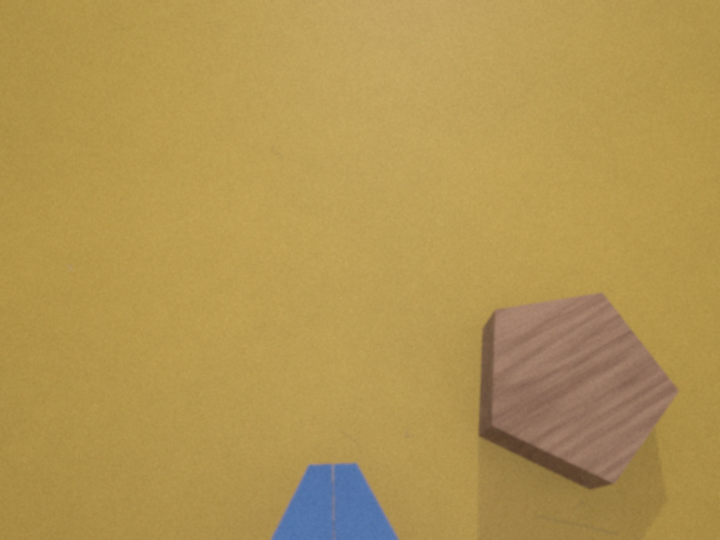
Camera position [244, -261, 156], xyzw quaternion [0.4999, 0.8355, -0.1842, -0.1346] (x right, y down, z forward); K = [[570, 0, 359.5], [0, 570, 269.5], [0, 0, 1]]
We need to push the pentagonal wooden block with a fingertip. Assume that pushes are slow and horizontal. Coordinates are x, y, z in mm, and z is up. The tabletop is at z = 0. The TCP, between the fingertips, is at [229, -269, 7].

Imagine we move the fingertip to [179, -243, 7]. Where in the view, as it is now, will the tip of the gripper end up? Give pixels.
[505, 355]

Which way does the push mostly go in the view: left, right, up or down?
right

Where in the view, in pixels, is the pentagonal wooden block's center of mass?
[565, 383]

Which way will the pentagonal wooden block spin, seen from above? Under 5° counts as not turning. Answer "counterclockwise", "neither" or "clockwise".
clockwise

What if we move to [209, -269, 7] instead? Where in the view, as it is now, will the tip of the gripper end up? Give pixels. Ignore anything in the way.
[370, 405]
